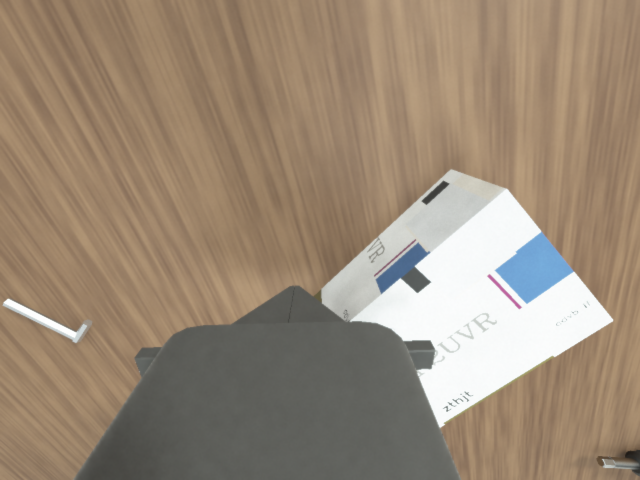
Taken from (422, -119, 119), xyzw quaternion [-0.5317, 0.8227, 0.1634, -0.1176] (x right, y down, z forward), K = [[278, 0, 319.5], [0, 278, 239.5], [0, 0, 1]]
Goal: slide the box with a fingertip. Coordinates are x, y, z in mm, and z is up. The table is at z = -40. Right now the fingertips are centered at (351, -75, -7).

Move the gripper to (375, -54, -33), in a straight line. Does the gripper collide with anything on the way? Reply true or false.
false

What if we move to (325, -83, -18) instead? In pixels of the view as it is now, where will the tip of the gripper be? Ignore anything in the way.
(326, 308)
